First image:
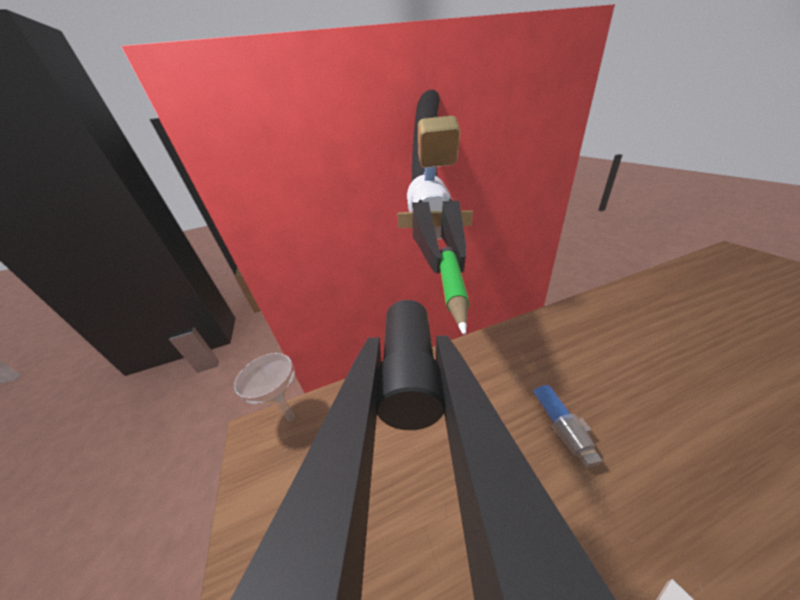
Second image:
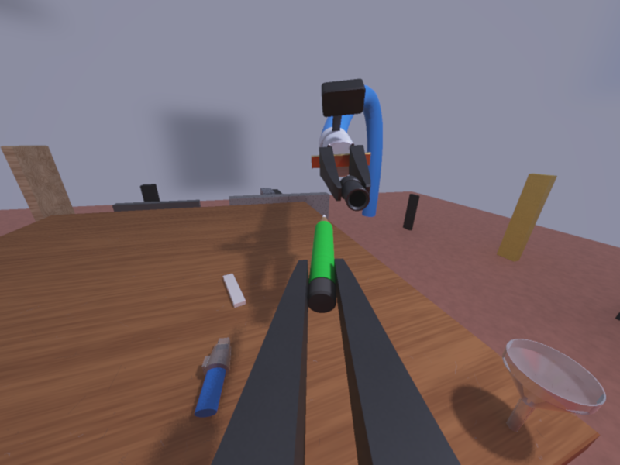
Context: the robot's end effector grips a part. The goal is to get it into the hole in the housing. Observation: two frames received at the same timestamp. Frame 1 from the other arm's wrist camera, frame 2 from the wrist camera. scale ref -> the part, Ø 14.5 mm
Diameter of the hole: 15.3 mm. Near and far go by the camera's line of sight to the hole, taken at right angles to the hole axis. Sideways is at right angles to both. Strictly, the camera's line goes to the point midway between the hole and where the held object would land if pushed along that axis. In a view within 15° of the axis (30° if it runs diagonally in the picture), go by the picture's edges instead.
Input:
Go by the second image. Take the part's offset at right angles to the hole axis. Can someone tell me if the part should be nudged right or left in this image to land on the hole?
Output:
It should be nudged right.

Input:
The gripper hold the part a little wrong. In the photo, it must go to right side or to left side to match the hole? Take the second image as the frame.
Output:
Right side

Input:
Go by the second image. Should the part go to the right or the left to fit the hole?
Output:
It should go to the right.

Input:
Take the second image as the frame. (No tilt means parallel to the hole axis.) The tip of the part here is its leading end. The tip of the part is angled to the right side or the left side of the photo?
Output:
It is angled to the right side.

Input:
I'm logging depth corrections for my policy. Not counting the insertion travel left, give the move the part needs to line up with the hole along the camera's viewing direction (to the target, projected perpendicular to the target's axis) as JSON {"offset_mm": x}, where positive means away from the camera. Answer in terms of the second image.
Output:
{"offset_mm": -2.3}
